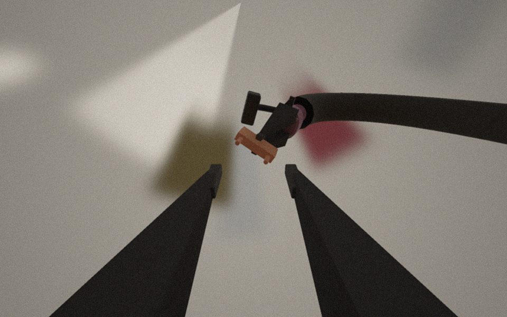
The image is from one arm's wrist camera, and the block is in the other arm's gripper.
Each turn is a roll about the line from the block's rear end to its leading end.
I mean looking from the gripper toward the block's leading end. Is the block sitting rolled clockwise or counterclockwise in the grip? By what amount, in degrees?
Counterclockwise, 15 deg
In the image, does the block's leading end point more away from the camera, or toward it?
Toward
